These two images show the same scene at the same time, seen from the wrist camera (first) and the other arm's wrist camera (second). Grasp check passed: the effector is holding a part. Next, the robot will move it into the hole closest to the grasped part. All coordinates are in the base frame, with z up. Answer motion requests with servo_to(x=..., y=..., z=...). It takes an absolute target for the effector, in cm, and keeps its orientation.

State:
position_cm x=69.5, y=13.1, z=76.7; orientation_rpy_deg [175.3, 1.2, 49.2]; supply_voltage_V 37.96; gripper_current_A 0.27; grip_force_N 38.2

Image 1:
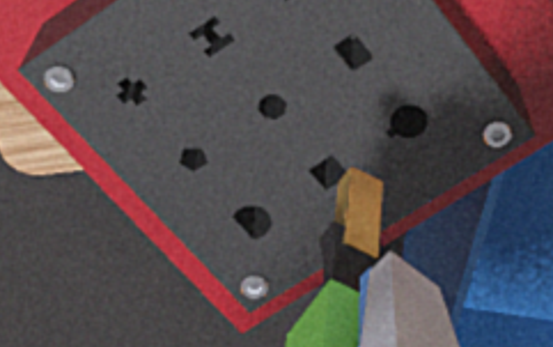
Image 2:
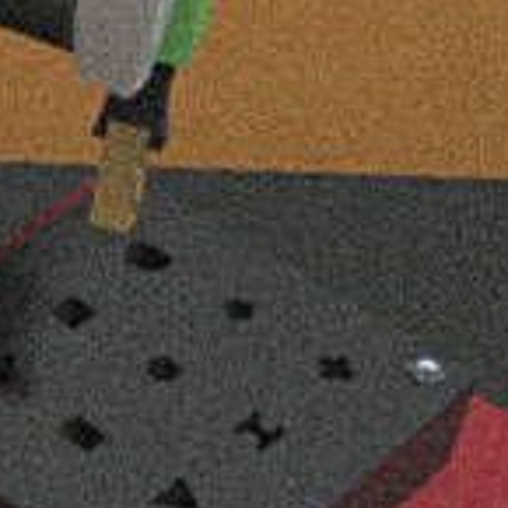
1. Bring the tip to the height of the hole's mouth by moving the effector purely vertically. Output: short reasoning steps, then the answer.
Now at x=69.5, y=13.1, z=76.7
Move by x=0.0, y=0.0, z=-4.2
x: 69.5 + 0.0 = 69.5
y: 13.1 + 0.0 = 13.1
z: 76.7 - 4.2 = 72.5
=> servo_to(x=69.5, y=13.1, z=72.5)
